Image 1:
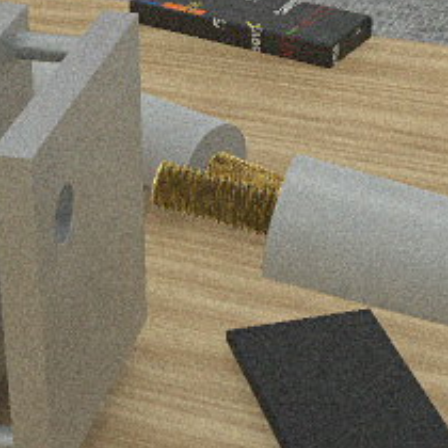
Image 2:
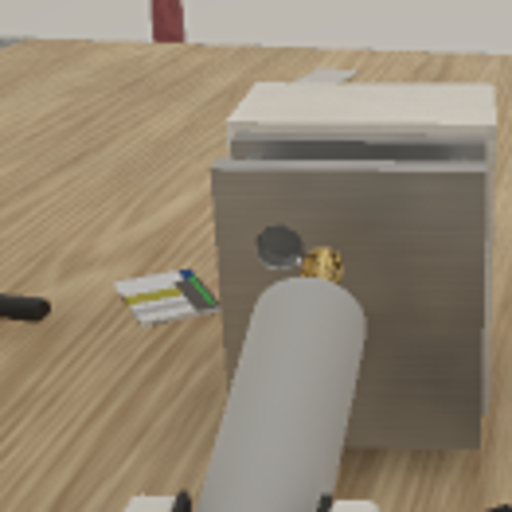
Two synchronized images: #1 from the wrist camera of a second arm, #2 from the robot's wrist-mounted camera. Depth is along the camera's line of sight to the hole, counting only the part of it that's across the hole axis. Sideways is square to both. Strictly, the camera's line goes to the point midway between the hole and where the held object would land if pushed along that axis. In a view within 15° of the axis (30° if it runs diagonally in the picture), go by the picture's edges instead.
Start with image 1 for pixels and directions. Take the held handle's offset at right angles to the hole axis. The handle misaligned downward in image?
No
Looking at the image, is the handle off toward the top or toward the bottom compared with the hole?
It's off toward the top of the image.
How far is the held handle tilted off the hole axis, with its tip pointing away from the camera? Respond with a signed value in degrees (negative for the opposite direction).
-4
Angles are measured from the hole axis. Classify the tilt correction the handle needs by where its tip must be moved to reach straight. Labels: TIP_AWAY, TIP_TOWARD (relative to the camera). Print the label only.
TIP_AWAY
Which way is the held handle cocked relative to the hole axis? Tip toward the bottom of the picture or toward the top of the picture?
Up
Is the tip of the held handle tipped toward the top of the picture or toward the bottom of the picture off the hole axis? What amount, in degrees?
Up, 8 degrees
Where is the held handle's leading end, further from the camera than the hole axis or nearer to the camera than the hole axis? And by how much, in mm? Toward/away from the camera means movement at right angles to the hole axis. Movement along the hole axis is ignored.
Further, 9 mm
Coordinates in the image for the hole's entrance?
[65, 214]
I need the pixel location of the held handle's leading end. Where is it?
[157, 182]
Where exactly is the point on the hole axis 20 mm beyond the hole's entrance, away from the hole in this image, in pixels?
[186, 229]
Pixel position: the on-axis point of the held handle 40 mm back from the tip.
[399, 248]
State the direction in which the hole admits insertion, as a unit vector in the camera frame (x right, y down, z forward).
[-0.94, -0.14, 0.31]
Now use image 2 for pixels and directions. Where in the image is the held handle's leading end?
[324, 264]
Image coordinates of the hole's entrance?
[279, 247]
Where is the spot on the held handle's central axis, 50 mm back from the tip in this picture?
[282, 432]
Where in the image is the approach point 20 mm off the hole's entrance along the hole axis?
[262, 286]
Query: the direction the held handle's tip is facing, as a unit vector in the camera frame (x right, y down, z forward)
[0.05, -0.53, 0.85]
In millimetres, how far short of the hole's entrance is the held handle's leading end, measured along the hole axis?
12 mm
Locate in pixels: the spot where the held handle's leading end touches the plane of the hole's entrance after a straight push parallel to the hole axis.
[331, 241]
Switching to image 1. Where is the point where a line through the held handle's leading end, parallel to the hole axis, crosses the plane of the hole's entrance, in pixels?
[85, 174]
